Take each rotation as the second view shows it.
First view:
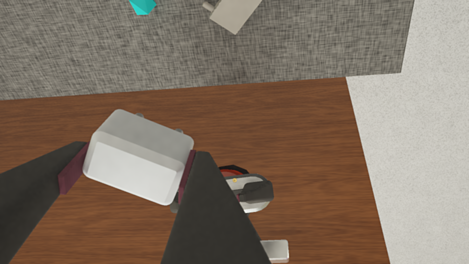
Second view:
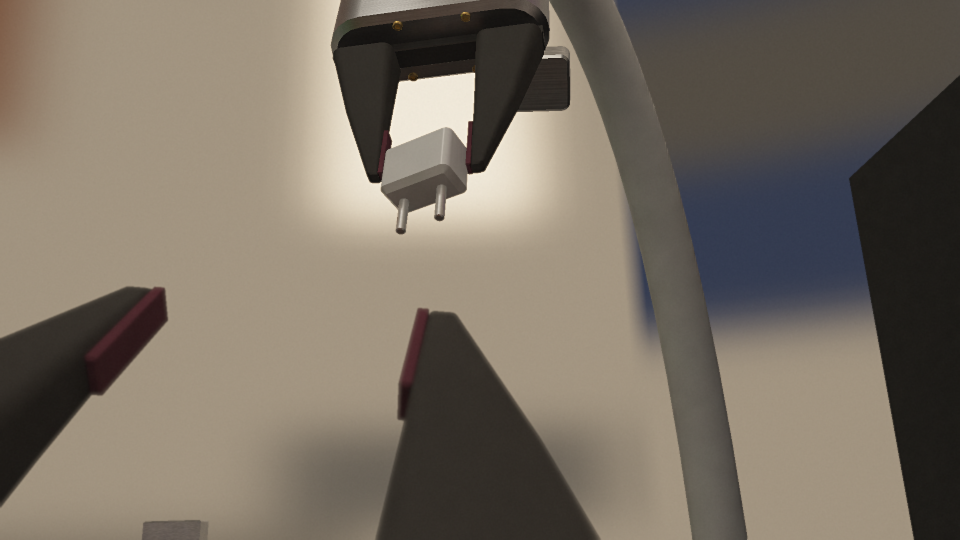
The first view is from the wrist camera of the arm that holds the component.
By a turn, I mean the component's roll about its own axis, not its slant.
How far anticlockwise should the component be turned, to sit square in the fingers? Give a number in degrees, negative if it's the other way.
-19
